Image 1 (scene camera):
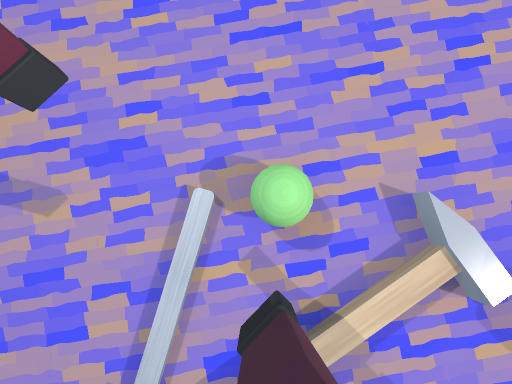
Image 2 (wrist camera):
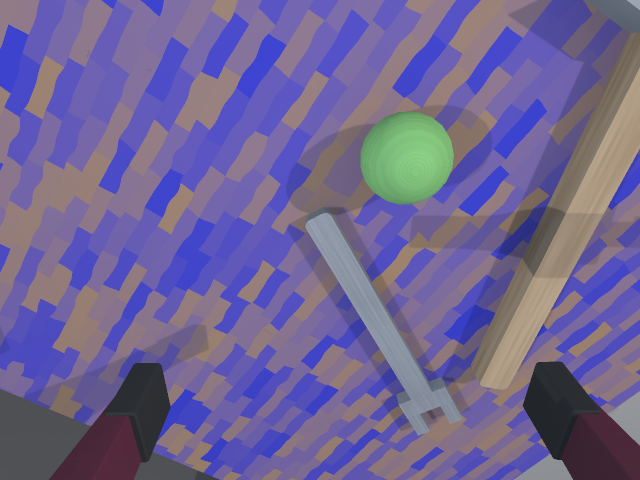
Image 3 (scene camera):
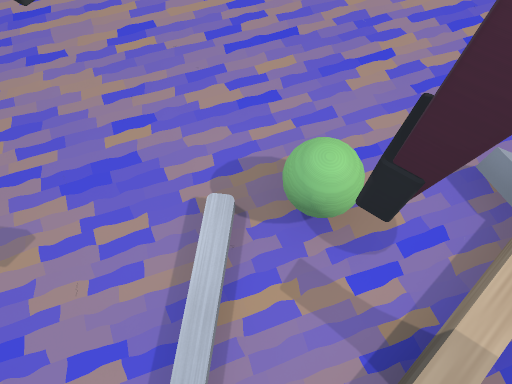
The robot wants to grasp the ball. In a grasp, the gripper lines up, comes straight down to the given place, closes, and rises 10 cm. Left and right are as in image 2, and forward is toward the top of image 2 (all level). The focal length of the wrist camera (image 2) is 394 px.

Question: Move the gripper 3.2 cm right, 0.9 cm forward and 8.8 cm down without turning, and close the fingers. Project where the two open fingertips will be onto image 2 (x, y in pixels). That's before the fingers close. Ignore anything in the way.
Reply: (291, 234) and (510, 234)

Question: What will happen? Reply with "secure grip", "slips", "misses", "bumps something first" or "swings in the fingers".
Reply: misses
